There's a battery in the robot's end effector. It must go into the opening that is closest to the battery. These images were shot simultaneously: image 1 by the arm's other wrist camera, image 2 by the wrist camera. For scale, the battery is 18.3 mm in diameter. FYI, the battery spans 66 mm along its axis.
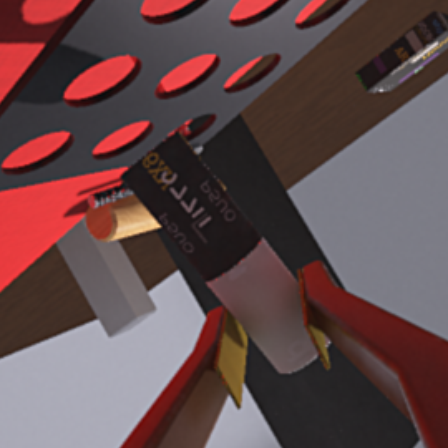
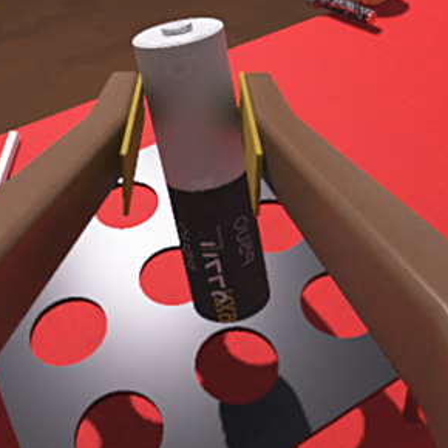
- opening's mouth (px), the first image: (103, 82)
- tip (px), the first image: (148, 152)
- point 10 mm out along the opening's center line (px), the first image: (124, 117)
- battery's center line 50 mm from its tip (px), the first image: (272, 307)
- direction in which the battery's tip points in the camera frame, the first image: [-0.60, -0.77, -0.20]
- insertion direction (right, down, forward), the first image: [-0.51, -0.86, 0.10]
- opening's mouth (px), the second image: (236, 363)
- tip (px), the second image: (231, 298)
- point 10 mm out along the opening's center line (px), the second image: (234, 340)
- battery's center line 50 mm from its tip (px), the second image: (191, 100)
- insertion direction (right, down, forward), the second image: [0.10, 0.77, 0.62]
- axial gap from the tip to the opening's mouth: 19 mm
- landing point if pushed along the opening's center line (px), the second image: (236, 342)
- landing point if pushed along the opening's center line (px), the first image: (111, 88)
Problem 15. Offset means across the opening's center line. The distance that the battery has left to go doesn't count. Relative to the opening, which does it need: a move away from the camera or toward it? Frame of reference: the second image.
toward
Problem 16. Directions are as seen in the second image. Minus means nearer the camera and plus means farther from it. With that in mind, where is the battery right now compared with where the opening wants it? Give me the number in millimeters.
+6 mm
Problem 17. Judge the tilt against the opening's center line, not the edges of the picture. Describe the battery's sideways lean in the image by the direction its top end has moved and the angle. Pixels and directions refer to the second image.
Left, 5°
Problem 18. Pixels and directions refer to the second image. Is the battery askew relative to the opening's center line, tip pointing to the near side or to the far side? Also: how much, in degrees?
near side, 18 degrees
